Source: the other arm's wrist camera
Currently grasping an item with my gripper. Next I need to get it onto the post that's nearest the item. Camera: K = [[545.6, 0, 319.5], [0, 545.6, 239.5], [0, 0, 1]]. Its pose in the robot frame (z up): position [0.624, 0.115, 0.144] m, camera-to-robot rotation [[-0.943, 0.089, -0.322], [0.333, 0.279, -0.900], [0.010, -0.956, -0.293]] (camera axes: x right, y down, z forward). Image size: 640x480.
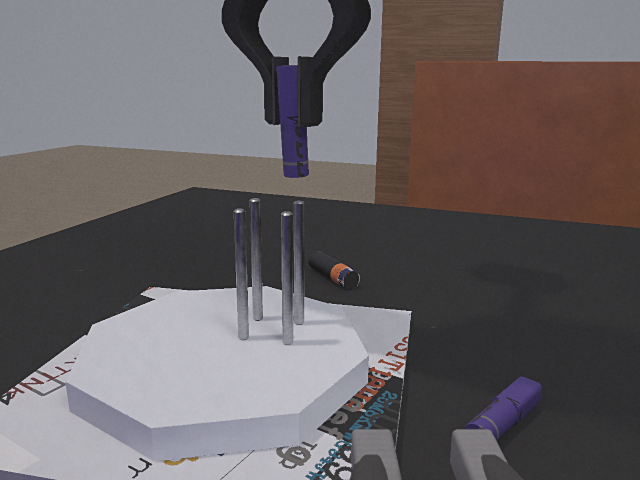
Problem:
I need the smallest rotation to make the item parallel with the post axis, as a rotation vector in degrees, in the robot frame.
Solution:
[2, -4, 0]

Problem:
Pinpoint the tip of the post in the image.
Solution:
[299, 201]

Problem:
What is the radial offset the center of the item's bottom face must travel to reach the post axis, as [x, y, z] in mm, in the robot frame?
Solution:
[-1.7, -1.3, 0.0]

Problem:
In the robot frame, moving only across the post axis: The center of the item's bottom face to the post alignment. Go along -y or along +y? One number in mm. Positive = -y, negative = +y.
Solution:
1

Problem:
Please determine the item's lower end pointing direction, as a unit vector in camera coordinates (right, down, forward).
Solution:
[0.04, 0.94, 0.34]

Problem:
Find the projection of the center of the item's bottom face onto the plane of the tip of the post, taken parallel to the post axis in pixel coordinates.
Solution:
[296, 202]

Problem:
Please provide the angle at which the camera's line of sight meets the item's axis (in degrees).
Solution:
77

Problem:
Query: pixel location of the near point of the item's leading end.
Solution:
[296, 178]

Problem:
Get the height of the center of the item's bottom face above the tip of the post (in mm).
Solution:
13

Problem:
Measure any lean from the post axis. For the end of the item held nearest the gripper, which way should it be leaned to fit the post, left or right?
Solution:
right

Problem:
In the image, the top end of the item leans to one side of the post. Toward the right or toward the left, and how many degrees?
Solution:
Toward the left, 3°

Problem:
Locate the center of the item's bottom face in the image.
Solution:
[296, 175]
